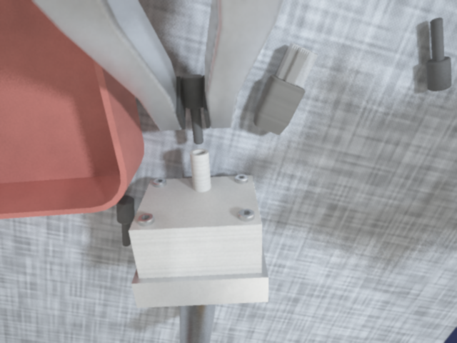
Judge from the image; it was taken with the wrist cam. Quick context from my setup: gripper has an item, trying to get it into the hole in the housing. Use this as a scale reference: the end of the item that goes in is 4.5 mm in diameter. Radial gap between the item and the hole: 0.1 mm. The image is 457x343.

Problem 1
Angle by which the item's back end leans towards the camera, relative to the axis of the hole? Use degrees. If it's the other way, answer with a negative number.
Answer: 1.1
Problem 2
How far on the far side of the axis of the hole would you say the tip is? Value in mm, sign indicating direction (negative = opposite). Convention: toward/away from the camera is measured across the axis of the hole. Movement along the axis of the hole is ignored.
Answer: 7.6
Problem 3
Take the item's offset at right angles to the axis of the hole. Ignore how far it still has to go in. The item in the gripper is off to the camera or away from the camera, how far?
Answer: Away from the camera, 7.6 mm.
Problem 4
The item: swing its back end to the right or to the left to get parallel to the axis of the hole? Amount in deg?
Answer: 0.9° right
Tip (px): [198, 143]
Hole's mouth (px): [199, 152]
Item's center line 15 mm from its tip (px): [195, 111]
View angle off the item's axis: 68.5°
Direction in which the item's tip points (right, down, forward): [0.05, 0.89, 0.46]
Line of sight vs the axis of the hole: 68.0°
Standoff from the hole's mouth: 1.4 mm
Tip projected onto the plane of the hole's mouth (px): [199, 145]
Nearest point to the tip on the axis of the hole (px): [198, 149]
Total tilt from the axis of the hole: 1.4°
